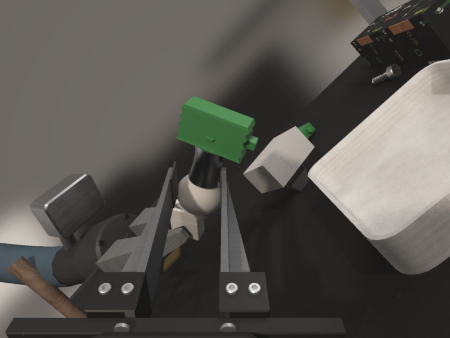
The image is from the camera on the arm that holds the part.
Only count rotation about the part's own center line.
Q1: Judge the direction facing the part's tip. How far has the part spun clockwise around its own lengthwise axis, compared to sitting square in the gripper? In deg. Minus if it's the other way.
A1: -19.8
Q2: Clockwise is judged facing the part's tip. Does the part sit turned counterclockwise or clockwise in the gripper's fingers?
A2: Counterclockwise
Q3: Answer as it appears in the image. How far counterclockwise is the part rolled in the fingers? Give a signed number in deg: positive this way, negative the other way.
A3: -19.8
